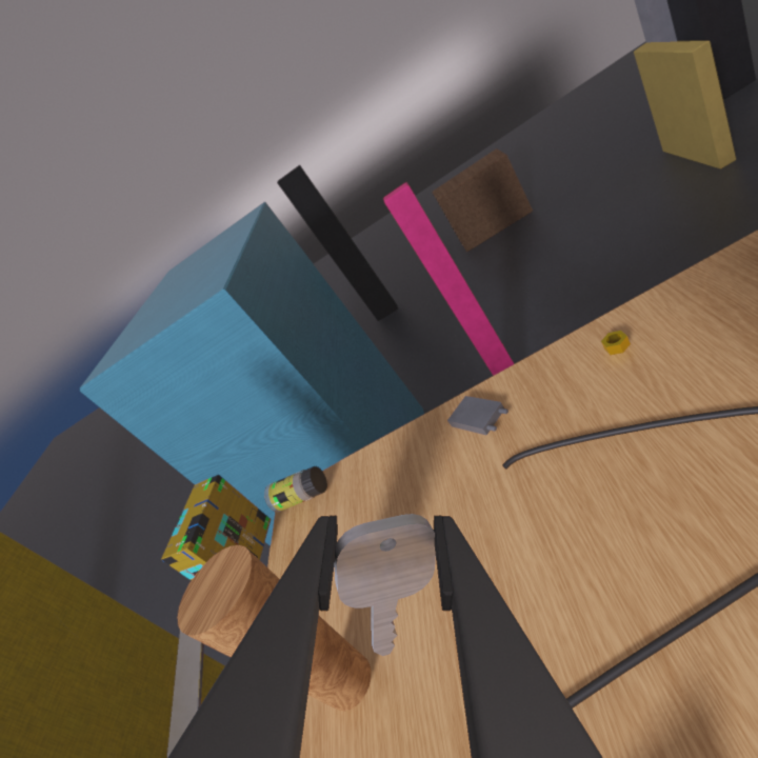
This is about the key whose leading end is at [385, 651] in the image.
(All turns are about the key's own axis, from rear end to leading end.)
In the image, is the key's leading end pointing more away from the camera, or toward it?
away
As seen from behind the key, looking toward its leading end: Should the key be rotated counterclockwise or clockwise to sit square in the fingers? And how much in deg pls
clockwise, 17 degrees
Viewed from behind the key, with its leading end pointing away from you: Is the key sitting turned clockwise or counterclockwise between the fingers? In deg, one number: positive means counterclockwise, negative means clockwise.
17
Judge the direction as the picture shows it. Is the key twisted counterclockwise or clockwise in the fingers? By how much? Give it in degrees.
counterclockwise, 17 degrees
